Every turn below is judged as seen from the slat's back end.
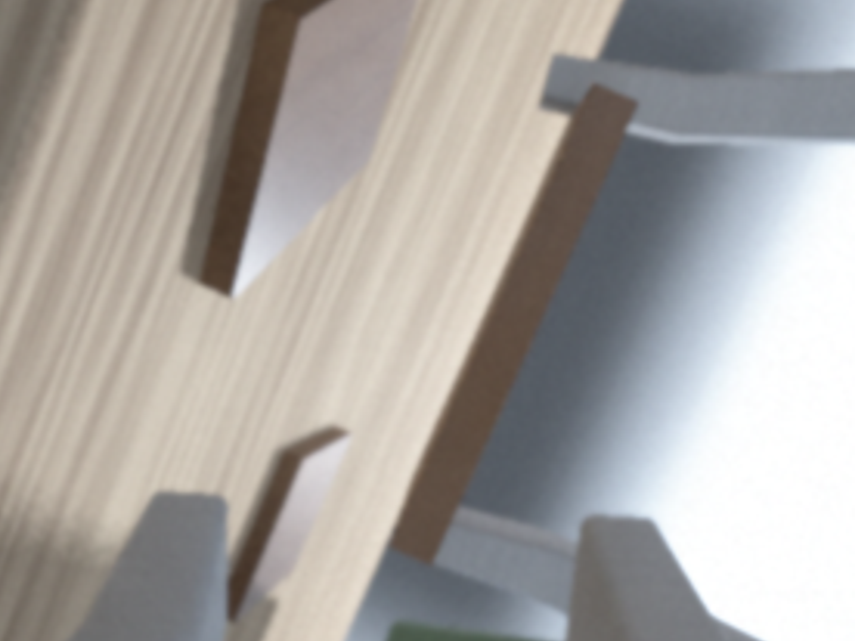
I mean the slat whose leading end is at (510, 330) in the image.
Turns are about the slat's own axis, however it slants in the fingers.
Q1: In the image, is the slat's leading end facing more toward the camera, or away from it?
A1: Toward

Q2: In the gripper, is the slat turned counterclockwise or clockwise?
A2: Counterclockwise
